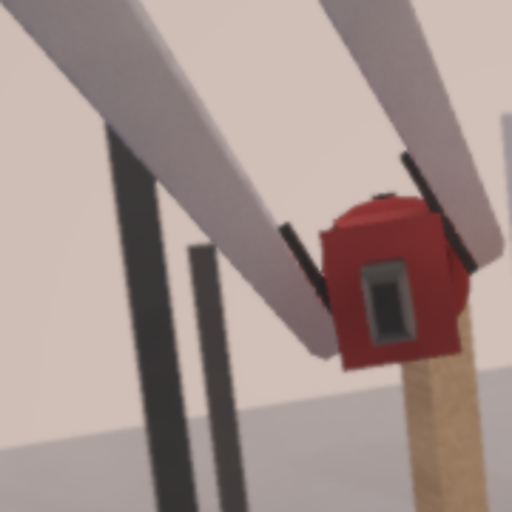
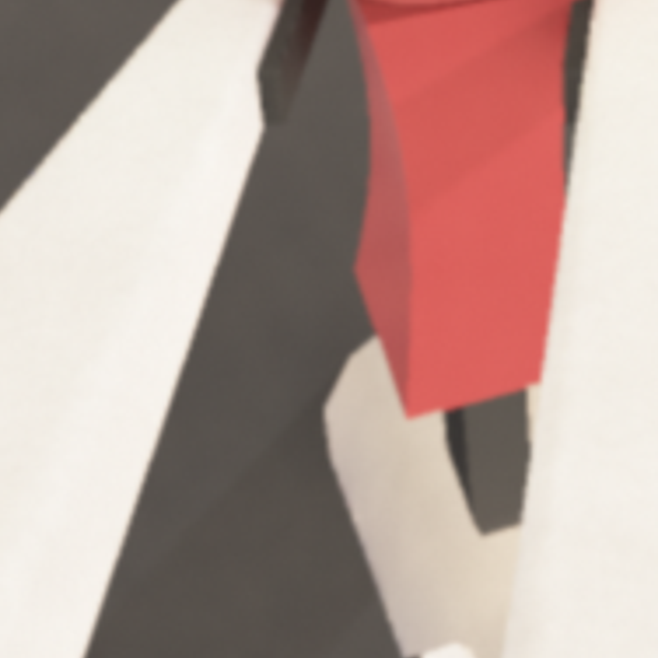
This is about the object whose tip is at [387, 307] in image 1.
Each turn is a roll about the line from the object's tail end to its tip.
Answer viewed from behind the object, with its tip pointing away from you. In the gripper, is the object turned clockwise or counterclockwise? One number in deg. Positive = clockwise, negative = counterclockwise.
-22

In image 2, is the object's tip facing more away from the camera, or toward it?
Away

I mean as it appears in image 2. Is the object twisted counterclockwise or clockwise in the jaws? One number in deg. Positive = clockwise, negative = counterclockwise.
-22

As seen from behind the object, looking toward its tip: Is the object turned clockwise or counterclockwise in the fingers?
Counterclockwise
